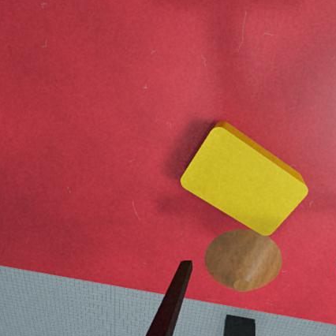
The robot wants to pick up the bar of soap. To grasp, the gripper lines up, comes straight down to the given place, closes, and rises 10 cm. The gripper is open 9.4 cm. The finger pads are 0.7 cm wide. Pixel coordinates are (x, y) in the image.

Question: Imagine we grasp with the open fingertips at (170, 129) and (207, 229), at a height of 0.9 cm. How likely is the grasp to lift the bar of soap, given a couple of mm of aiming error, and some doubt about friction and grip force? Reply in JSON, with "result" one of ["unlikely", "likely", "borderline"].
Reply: {"result": "unlikely"}
